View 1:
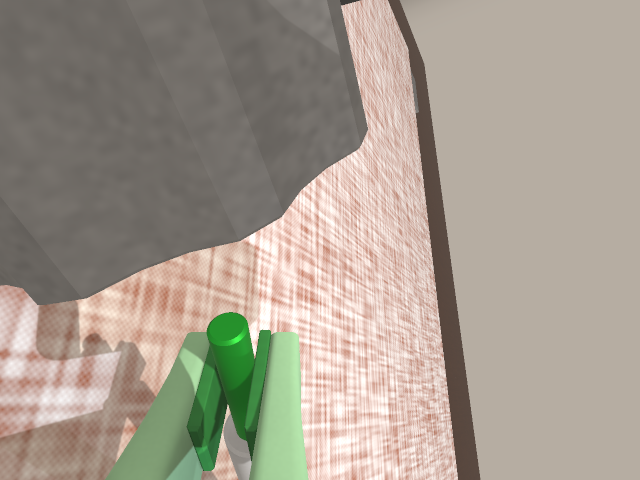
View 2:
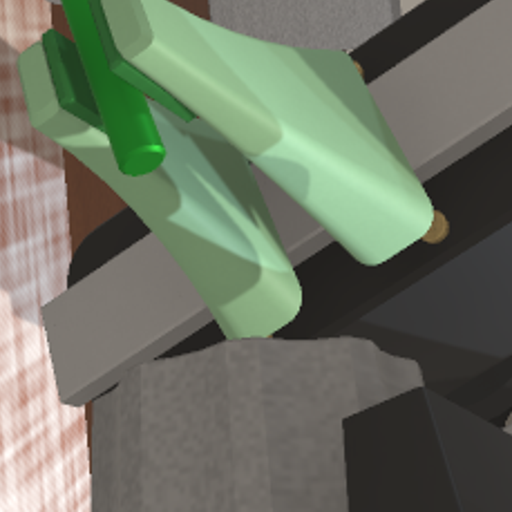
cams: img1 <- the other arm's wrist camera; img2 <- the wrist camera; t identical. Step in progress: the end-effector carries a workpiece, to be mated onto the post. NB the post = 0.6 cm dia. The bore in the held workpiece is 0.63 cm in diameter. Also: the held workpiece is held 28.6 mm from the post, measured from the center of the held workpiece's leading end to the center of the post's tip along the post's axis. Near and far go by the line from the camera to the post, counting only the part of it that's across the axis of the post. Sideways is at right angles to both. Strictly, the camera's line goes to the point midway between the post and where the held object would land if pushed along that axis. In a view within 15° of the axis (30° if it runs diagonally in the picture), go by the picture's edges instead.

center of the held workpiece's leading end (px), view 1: (182, 170)
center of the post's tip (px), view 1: (226, 326)
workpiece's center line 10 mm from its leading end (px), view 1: (123, 54)
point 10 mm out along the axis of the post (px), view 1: (215, 277)
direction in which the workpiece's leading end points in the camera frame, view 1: [0.27, 0.81, 0.52]
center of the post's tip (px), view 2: (143, 163)
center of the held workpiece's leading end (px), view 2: (258, 392)
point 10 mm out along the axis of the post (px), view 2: (170, 235)
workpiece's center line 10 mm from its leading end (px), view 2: (267, 498)
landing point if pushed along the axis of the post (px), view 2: (172, 168)
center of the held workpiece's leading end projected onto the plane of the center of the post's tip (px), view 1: (229, 353)
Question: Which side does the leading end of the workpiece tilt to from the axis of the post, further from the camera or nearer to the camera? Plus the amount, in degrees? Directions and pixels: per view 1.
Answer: 12 degrees nearer
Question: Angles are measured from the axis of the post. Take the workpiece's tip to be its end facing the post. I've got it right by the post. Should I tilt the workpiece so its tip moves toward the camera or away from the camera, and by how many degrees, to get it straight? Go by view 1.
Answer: Tip away from the camera, 12°
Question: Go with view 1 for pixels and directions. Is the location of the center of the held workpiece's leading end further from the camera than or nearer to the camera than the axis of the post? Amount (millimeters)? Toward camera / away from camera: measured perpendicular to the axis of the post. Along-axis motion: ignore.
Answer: 4.6 mm nearer
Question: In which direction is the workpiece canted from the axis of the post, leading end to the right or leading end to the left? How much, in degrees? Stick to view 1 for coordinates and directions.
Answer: 12 degrees right
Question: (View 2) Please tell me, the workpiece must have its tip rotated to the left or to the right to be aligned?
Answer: To the left.
